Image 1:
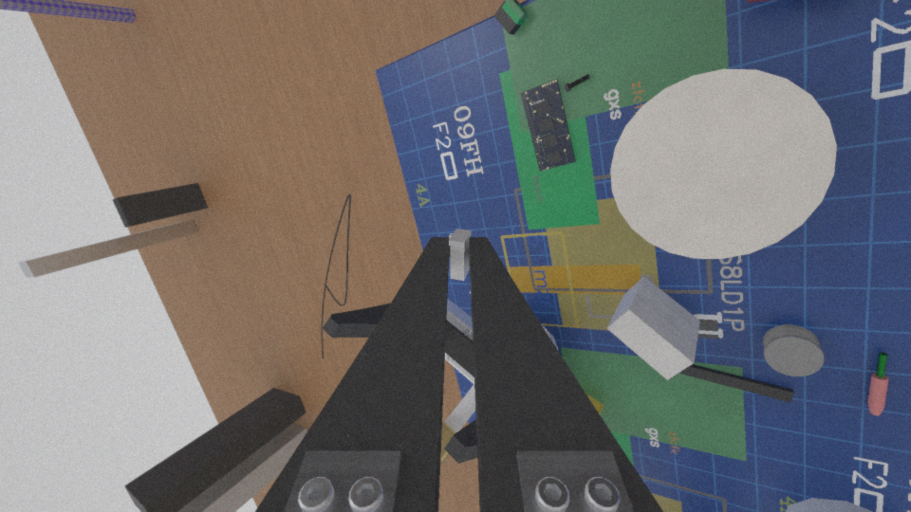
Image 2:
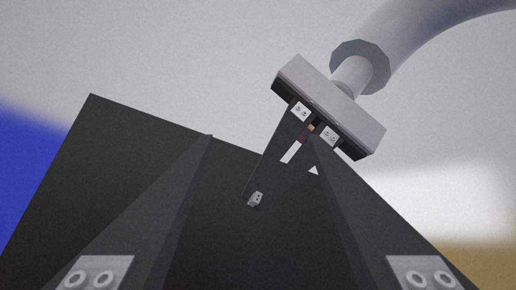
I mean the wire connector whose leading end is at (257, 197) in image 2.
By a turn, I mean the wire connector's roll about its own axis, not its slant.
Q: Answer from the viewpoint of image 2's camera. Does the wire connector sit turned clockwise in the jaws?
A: no
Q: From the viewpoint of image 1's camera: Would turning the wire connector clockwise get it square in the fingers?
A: no
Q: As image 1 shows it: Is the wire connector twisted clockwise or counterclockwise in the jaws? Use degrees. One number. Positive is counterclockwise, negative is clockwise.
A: -15
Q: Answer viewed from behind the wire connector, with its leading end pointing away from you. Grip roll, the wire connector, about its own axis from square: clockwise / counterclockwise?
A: clockwise
